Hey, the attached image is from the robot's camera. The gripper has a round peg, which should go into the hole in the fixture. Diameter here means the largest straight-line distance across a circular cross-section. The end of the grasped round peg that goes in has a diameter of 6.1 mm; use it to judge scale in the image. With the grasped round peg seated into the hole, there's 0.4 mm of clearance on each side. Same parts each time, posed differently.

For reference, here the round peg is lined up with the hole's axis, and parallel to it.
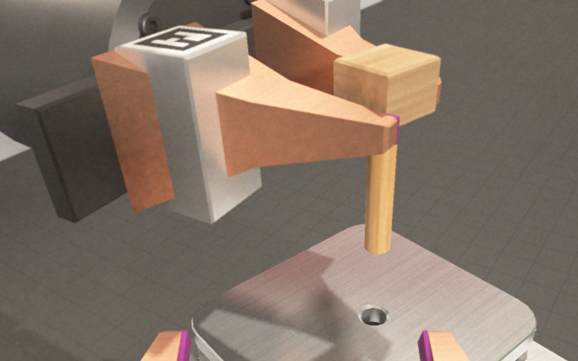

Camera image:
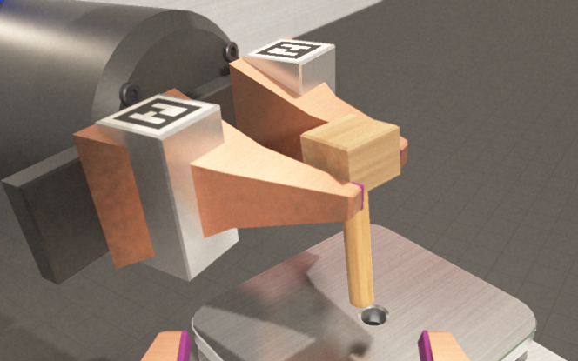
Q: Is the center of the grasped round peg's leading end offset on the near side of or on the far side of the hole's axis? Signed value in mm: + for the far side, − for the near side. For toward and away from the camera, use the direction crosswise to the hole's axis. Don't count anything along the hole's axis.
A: -4.6

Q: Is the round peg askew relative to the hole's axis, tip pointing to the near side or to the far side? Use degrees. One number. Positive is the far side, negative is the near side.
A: -2

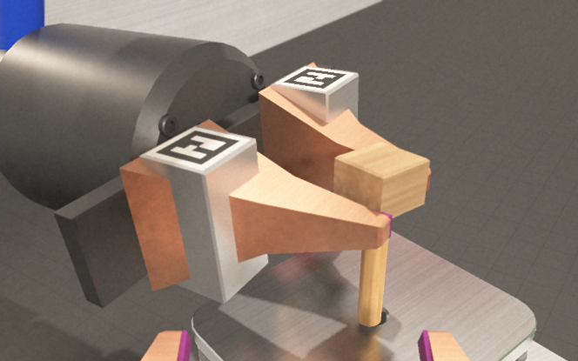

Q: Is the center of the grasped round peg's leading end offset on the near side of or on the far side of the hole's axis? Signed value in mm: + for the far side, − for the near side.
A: -3.3

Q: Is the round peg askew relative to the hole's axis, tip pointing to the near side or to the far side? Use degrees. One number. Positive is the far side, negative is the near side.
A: -4

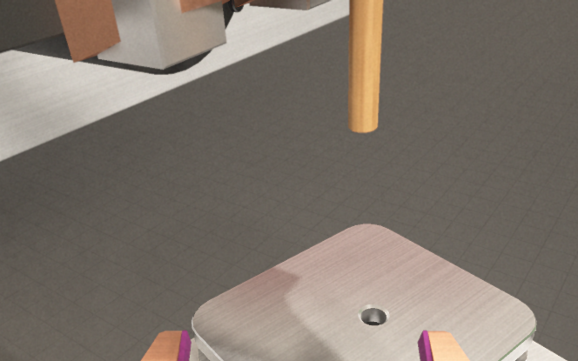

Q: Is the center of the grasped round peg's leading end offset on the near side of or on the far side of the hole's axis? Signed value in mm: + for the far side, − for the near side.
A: 1.3

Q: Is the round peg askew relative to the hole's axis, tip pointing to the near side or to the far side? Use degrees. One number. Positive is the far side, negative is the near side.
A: 0
